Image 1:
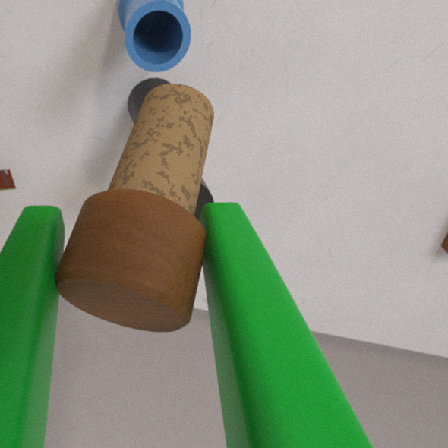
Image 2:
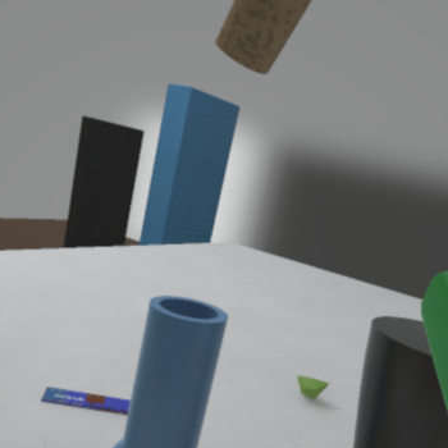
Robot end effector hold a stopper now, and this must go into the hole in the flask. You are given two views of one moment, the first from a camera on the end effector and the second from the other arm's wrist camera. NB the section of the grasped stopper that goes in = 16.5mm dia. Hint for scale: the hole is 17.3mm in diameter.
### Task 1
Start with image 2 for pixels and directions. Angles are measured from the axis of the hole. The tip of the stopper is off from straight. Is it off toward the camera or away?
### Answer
away
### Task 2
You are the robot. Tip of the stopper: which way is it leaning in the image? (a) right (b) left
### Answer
b
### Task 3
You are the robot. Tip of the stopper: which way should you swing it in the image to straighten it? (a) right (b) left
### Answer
a
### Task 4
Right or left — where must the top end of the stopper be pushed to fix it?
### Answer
It must be pushed to the left.
